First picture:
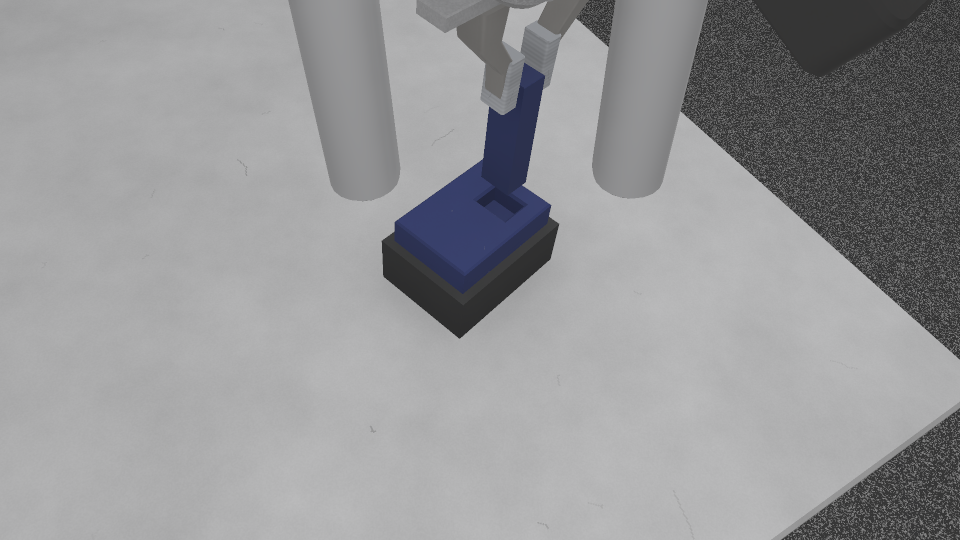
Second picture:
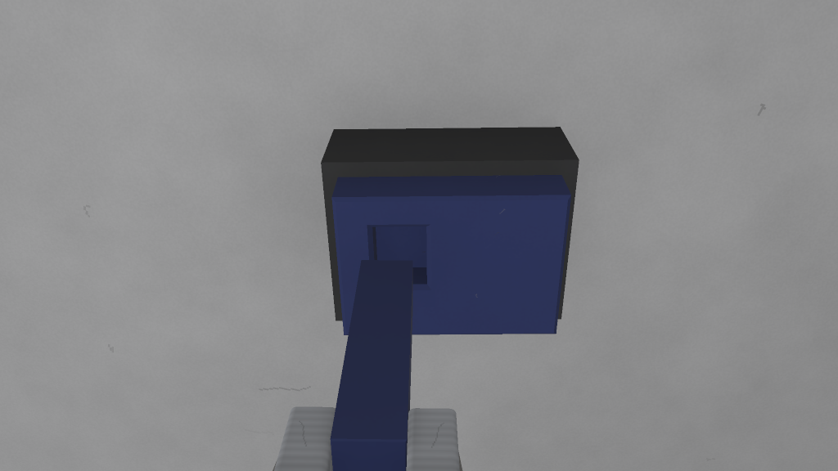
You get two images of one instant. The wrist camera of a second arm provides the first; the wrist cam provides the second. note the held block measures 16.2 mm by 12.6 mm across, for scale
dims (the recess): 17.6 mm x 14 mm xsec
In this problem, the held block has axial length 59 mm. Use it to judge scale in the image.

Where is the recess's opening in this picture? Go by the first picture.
(500, 202)
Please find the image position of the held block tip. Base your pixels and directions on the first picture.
(503, 179)
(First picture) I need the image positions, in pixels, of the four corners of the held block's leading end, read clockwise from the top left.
(481, 177), (499, 164), (525, 182), (507, 196)
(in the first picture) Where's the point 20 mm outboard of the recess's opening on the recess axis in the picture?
(504, 170)
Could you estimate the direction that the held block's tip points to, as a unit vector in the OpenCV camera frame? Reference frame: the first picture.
[-0.08, 0.61, 0.79]
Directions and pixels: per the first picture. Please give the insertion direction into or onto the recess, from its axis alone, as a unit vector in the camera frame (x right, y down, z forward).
[-0.08, 0.61, 0.79]
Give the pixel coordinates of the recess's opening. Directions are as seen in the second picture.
(400, 258)
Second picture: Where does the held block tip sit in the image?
(387, 287)
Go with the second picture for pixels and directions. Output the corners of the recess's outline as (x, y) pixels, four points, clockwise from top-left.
(372, 229), (426, 228), (427, 286), (375, 286)
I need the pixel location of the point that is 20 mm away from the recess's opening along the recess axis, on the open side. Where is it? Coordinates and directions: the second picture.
(397, 300)
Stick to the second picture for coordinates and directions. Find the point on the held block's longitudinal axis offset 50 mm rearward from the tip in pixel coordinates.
(373, 436)
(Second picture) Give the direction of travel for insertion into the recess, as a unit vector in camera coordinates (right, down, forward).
[0.01, -0.48, 0.88]
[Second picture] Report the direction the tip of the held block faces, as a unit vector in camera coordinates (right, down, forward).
[0.01, -0.48, 0.88]
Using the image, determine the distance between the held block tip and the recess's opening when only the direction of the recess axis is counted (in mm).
11 mm
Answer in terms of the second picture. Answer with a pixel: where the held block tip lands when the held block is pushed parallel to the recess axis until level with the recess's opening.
(389, 265)
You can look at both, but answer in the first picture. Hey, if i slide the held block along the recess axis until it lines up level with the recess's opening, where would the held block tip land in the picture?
(500, 196)
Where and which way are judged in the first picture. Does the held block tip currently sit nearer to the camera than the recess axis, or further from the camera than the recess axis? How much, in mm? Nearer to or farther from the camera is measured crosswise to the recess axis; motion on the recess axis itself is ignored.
Further, 4 mm
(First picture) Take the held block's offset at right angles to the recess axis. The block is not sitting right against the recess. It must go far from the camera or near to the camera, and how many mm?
Near to the camera, by 4 mm.
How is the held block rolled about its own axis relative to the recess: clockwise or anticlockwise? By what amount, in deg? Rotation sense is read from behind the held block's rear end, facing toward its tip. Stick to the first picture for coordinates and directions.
Clockwise, 1.3 deg
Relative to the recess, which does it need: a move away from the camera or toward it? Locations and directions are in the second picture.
toward
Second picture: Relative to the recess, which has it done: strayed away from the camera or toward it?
away
